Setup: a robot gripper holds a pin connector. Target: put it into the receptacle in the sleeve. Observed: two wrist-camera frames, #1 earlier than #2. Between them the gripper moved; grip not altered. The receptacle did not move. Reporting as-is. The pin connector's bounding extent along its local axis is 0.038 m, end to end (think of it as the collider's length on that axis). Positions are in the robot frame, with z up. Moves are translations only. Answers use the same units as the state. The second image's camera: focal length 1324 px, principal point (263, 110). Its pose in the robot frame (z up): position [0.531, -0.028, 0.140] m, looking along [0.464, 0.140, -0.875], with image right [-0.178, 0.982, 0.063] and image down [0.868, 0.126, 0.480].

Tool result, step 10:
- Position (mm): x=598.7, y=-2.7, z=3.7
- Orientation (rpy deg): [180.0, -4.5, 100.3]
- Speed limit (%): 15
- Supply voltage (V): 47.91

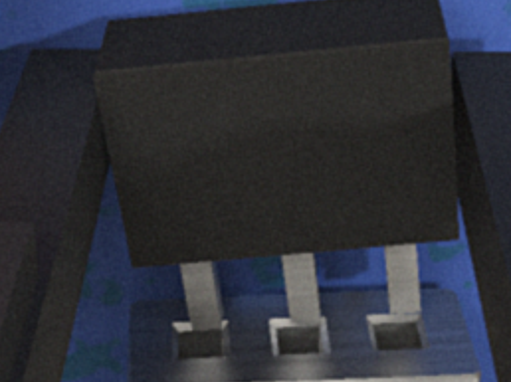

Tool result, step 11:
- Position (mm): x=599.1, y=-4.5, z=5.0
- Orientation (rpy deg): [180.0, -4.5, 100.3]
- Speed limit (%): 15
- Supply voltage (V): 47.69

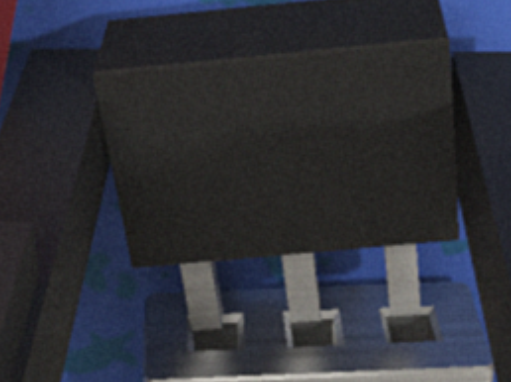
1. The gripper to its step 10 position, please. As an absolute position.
x=598.7, y=-2.7, z=3.7
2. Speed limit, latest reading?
15%
